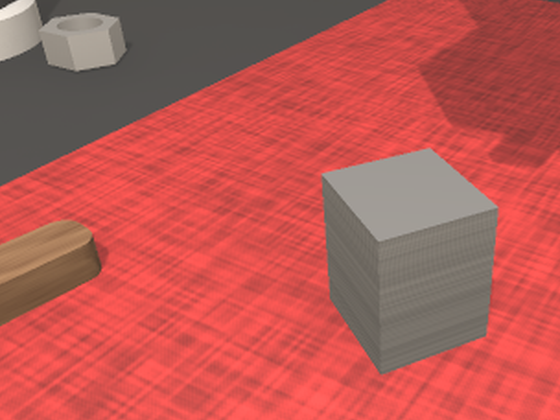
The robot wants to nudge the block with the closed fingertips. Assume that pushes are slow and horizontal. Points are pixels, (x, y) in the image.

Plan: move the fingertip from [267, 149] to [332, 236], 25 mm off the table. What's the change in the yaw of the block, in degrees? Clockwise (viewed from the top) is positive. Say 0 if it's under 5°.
-18
